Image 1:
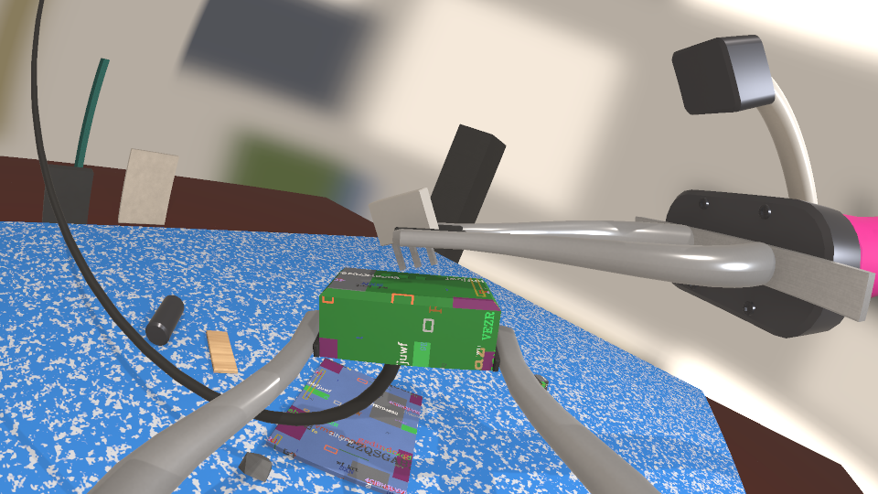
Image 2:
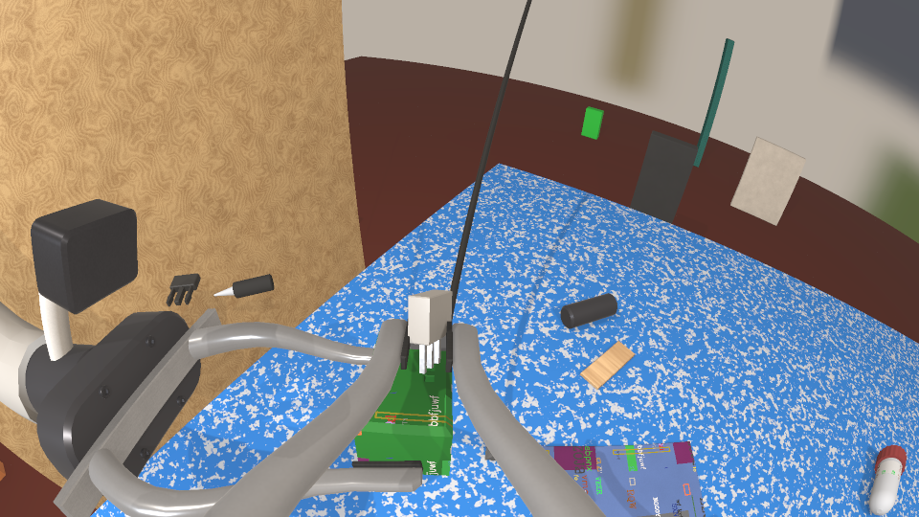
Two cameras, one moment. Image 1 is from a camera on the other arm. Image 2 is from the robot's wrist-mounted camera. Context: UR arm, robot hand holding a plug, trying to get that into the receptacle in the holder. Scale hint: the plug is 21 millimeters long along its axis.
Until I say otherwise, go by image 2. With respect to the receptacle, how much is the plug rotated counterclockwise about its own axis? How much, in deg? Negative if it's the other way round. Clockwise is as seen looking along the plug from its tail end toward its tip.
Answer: -21
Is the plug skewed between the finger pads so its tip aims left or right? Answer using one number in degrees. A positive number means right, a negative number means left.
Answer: 2
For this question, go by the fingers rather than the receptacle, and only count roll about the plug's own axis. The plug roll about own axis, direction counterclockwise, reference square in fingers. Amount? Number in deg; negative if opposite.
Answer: -22
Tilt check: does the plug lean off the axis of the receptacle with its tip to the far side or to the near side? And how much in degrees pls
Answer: Near side, 21°
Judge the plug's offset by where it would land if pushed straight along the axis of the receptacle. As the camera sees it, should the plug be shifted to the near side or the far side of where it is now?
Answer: the far side
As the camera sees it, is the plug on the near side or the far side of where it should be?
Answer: the near side
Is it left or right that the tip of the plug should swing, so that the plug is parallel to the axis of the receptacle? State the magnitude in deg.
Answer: Left, 1°
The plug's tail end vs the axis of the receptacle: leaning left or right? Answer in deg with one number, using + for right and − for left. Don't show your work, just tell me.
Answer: -1
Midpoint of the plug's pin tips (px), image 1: (418, 266)
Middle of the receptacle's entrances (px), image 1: (403, 276)
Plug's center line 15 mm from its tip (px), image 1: (403, 217)
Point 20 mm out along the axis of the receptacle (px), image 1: (409, 207)
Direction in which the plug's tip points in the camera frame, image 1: [0.27, 0.94, 0.21]
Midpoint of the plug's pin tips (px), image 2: (430, 367)
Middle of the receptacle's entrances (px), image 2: (430, 367)
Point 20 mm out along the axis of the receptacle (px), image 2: (432, 310)
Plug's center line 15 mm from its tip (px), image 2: (431, 315)
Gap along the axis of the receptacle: 3.3 mm
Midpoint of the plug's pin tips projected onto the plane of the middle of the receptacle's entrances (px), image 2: (430, 376)
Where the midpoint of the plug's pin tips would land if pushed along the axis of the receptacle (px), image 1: (417, 277)
